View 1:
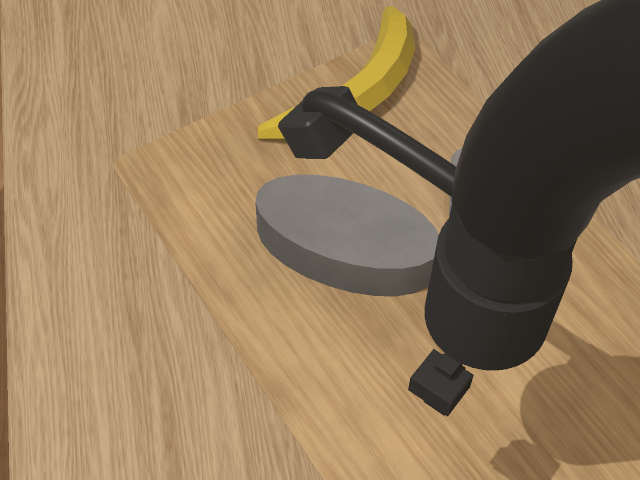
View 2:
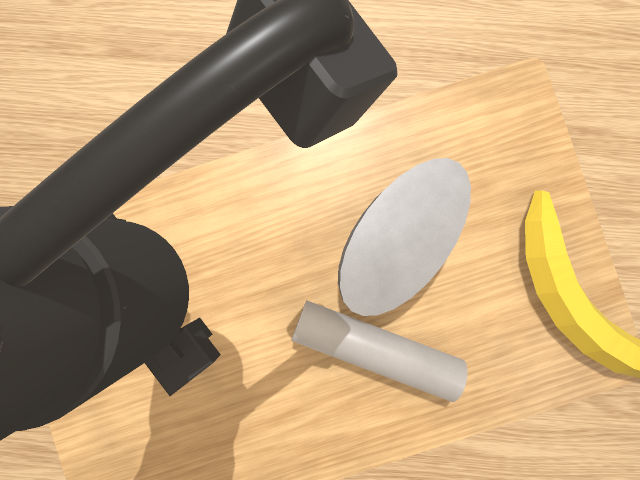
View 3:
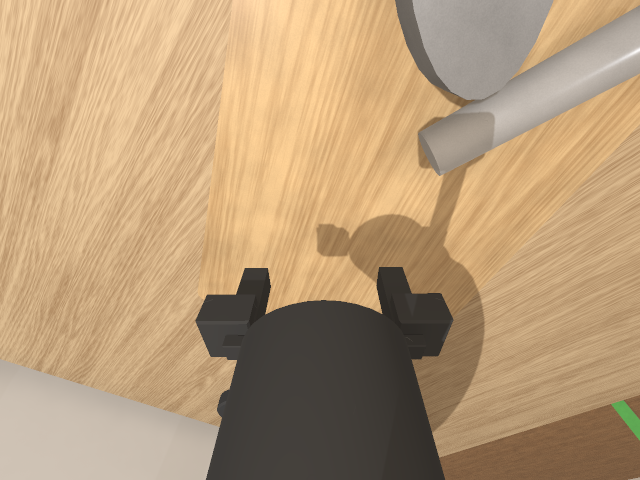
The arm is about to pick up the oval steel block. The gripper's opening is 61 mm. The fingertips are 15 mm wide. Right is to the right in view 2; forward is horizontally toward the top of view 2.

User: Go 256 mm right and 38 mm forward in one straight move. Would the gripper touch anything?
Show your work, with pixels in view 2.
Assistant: Path of the gripper's tip: [159, 284] to [584, 220]
Height above the table: 105 mm to 105 mm
Nothing is in the way.
Answer: No.
